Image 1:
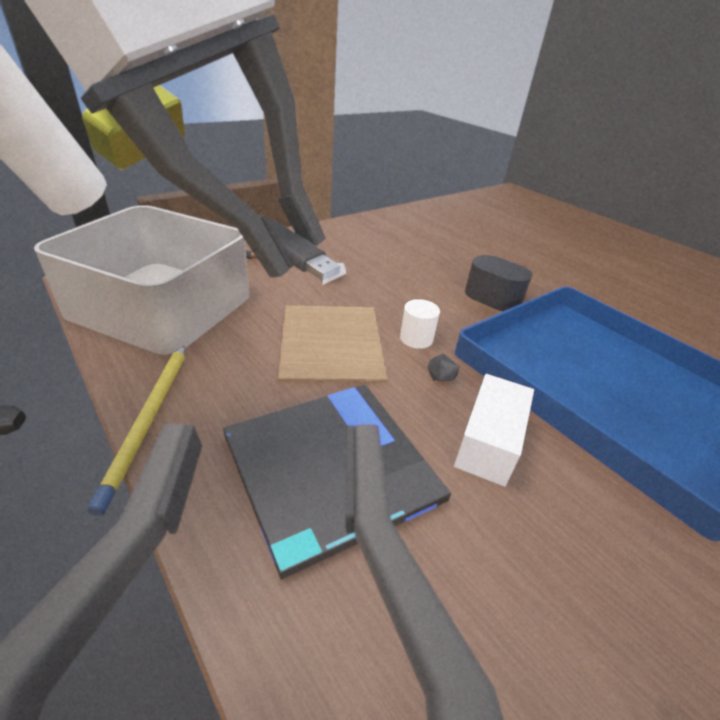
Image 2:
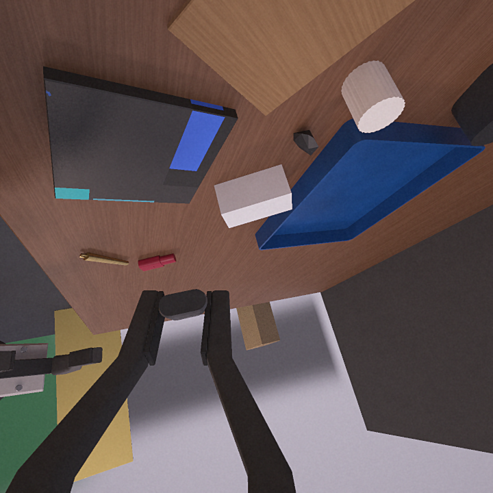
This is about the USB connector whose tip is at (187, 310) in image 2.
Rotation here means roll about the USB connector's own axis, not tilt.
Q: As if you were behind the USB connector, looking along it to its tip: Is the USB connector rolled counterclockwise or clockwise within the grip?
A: counterclockwise
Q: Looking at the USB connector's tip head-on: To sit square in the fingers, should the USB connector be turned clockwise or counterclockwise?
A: counterclockwise
